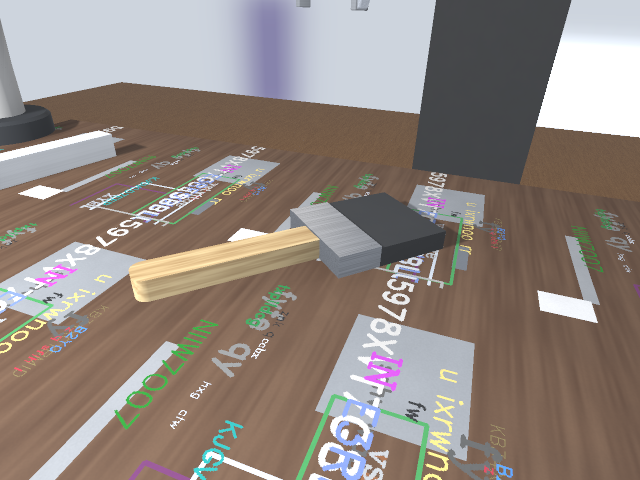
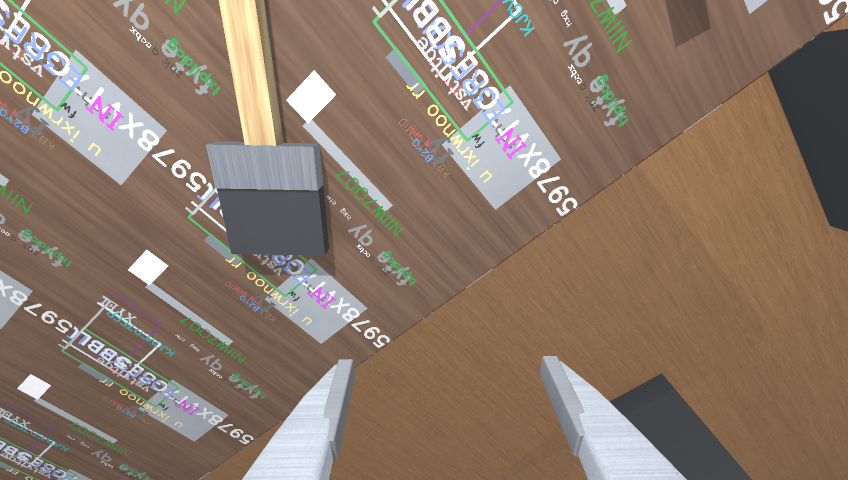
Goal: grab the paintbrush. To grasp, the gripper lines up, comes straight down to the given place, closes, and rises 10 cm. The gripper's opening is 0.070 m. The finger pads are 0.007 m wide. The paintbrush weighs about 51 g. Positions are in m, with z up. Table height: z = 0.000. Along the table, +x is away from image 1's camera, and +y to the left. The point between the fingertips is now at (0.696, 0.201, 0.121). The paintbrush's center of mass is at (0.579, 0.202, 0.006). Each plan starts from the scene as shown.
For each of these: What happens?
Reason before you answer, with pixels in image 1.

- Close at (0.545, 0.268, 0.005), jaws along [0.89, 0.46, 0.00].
Open fingertips: (180, 240) and (212, 312)
Their height above the table: 0.005 m
Way in: clear.
The fingers overlap it by 0.007 m from their tips.
Width at the pads: 0.017 m
Once gripped, the pads press on it head-on.
Weight: about 51 g
Center of mass: (323, 238), 0.074 m horizontally from the middle of where it's gripped
The pads can hold that.
Answer: It's held firmly, and lifts cleanly.

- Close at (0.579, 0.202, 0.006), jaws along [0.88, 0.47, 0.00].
Open fingertips: (297, 214) and (355, 269)
Their height above the table: 0.006 m
Way in: clear.
The fingers overlap it by 0.007 m from their tips.
Width at the pads: 0.061 m
Once gripped, the pads press on it head-on.
Weight: about 51 g
Center of mass: (323, 238), 0.001 m horizontally from the middle of where it's gripped
The pads can hold that.
Answer: It's held firmly, and lifts cleanly.

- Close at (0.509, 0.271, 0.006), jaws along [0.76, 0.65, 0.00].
Open fingertips: (135, 278) and (202, 363)
Their height above the table: 0.006 m
Way in: a finger hits the paintbrush at (142, 266).
Answer: A finger hits the paintbrush on the way in.
